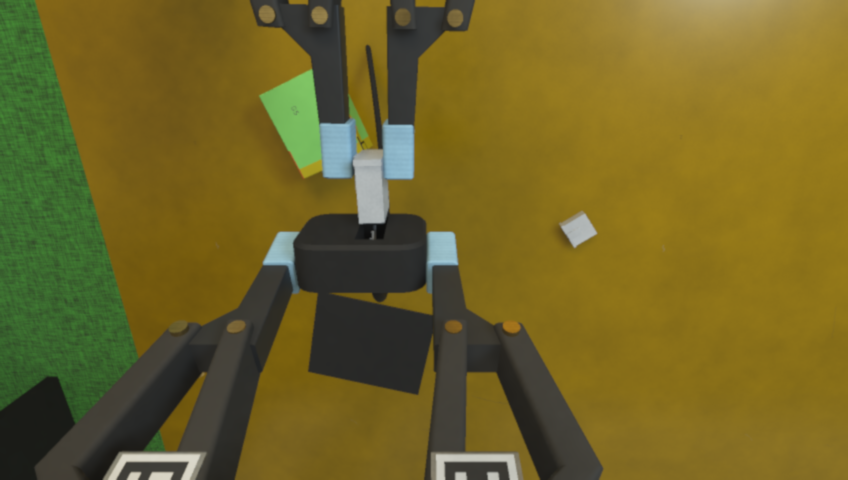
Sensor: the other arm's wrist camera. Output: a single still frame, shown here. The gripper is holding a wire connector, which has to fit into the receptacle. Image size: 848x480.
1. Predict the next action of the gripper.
Tilt the wire connector's back end 3 degrees towards the camera, pivoting on its leading end. Shift the wire connector 1.1 mm left and 10.7 mm towards the camera. Then push it straight in.

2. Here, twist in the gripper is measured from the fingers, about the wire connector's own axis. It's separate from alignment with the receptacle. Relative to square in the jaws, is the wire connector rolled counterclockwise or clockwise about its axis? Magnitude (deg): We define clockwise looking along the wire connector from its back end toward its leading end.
0 degrees

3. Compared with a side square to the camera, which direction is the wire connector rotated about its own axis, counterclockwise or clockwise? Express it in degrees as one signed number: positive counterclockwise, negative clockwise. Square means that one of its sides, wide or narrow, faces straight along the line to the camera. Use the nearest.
-7

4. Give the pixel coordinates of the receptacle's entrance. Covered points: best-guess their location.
(372, 227)

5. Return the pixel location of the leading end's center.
(375, 214)

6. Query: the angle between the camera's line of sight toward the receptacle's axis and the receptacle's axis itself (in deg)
69 degrees

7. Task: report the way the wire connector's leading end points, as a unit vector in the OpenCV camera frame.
[0.03, 0.94, 0.34]

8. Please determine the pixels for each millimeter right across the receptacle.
3.0

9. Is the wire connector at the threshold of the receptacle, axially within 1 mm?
Yes

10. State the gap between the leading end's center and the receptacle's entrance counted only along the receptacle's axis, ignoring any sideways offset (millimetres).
0.7 mm
